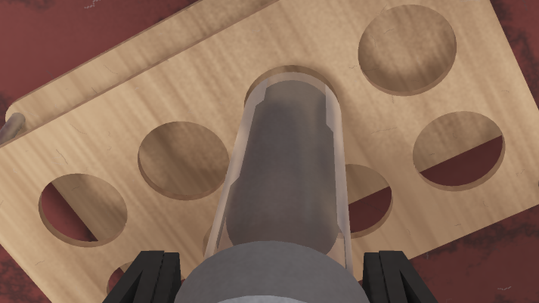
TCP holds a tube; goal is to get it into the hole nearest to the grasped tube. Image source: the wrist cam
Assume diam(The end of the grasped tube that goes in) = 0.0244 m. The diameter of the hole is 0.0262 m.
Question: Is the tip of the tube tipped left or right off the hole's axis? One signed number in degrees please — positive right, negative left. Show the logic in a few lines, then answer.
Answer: Tip at [292, 117]
50 mm back along its center line: [283, 216]
If it were straight, that would be at [295, 237]
The difference has a component of 11.9 px left
At about 5.37 px/mm, that's 11.9 / 5.37 = 2.2 mm
Its rear end leans asin(2.2 / 50) = 3° that way, so its tip points right
So: +3

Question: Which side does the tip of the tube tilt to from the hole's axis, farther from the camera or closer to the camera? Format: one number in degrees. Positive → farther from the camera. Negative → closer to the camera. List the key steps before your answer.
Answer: Tip at [292, 117]
50 mm back along its center line: [283, 216]
If it were straight, that would be at [295, 237]
The difference has a component of 20.4 px closer to the camera
At about 4.44 px/mm, that's 20.4 / 4.44 = 4.6 mm
Its rear end leans asin(4.6 / 50) = 5° that way, so its tip points farther from the camera
So: +5

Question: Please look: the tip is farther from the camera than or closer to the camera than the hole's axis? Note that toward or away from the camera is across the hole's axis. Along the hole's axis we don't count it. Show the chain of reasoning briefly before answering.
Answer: Tip at [292, 117], hole at [291, 108]
Gap along the axis ≈ 17.7 mm
Pushed straight in, it lands at [291, 87]
Its miss has a component of 21.3 px closer to the camera
Scale that way ≈ 3.3 px/mm
Offset = 21.3 / 3.3 = 6.5 mm
So: Closer

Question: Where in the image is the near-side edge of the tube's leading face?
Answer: [291, 75]

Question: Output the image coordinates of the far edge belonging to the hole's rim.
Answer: [292, 150]

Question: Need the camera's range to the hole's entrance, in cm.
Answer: 20.0 cm

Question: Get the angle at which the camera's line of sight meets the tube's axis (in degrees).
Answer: 22

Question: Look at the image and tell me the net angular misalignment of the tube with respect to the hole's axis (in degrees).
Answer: 6
